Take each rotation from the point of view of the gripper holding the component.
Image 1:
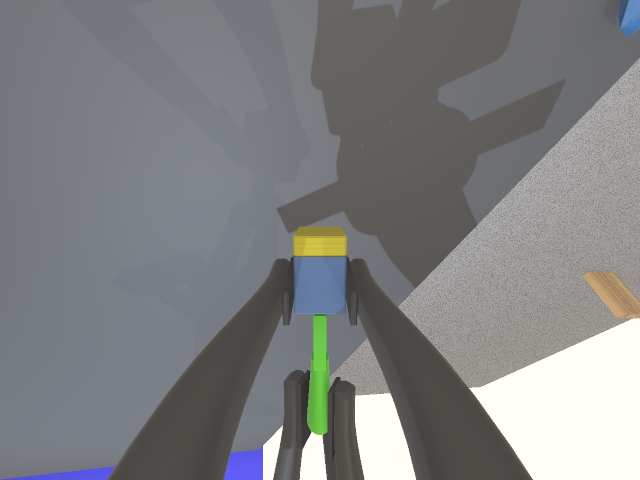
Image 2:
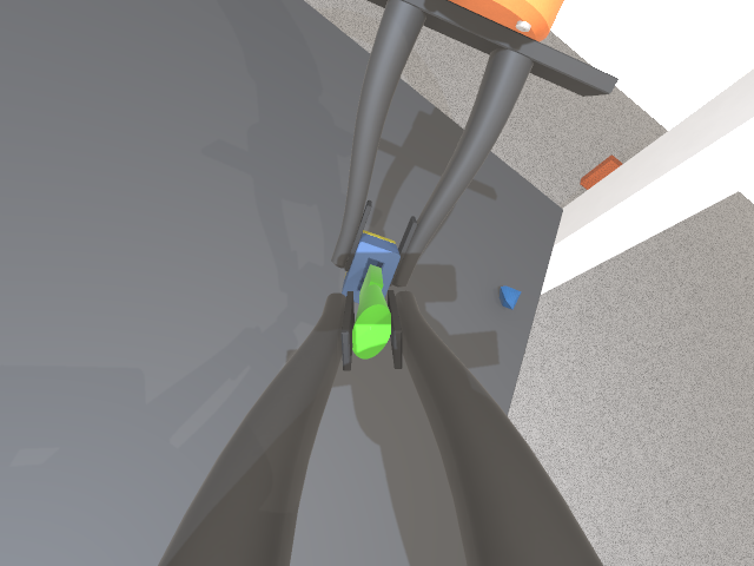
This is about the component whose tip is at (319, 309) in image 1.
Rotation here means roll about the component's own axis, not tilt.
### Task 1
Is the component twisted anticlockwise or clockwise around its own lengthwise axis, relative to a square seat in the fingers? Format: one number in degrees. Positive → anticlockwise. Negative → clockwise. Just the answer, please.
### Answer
-21.0
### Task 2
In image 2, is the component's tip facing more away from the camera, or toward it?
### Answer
away
